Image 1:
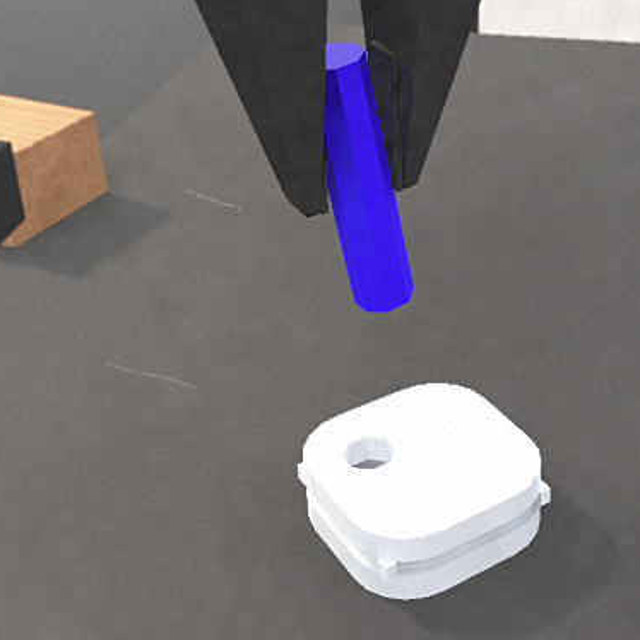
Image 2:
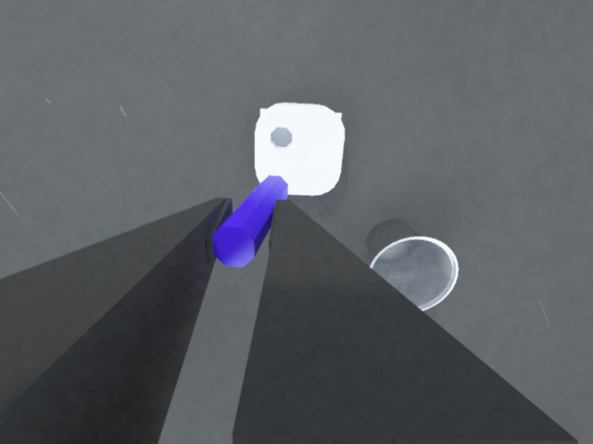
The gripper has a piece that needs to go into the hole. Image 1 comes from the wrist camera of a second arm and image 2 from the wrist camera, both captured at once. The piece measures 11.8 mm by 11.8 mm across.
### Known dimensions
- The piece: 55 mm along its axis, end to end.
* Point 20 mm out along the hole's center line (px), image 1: x=364, y=385
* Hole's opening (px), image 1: x=369, y=452
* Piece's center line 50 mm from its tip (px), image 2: x=238, y=238

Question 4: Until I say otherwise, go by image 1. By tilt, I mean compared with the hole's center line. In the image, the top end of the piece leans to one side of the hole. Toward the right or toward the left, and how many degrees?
Toward the left, 8°

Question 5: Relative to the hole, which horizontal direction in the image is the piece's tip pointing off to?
Right

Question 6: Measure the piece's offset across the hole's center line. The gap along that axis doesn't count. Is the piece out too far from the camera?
No

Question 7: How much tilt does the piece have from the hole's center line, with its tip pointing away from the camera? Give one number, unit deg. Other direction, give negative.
3

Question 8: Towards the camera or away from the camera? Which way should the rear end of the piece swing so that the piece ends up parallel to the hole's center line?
Away
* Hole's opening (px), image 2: x=281, y=138
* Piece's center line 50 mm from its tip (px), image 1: x=337, y=82
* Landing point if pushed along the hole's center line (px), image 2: x=280, y=161
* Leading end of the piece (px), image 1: x=384, y=295
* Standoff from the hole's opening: 51.4 mm
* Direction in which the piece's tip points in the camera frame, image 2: [0.14, -0.38, 0.92]
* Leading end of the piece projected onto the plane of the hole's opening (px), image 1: x=395, y=482
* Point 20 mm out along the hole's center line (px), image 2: x=279, y=144
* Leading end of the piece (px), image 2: x=274, y=188

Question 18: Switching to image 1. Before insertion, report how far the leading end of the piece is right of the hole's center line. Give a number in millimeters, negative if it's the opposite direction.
5.7
